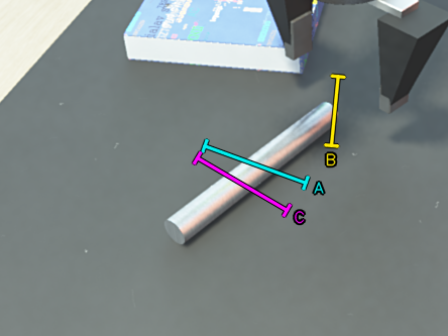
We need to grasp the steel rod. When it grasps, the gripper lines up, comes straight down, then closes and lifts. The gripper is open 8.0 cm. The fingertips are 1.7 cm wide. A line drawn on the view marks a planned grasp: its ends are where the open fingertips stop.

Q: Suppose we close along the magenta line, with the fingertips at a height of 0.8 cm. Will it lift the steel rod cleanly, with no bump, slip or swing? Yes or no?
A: Yes
